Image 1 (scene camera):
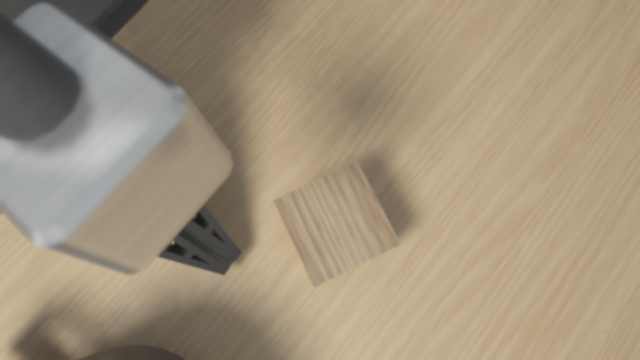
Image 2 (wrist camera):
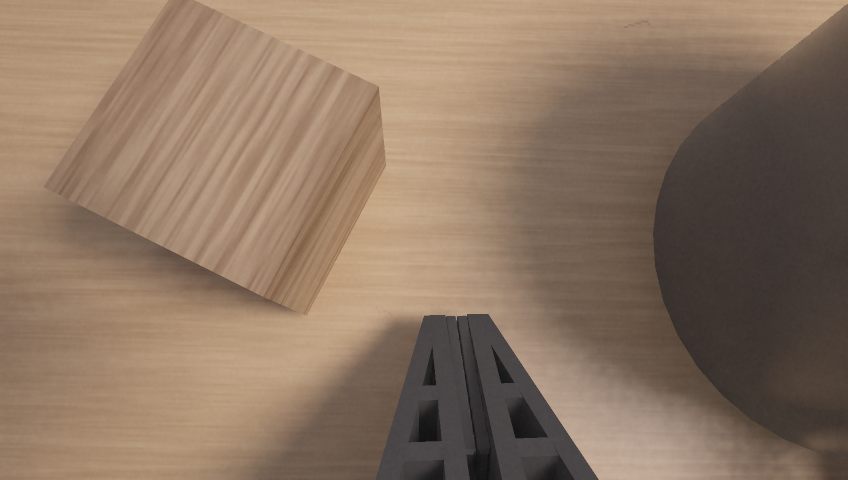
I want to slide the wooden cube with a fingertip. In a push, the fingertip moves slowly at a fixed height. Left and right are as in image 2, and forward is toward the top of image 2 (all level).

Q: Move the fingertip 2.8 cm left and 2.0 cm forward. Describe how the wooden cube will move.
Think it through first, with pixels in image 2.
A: The push goes from (455, 332) to (312, 228).
In image 2, it goes mostly left.
The center of mass is at (248, 174). Projected to the push's height, it's at (261, 188).
The push's line passes through the center of mass.
Pushing left, through the center of mass, slides it with almost no turn.
Answer: It slides along with almost no turn.
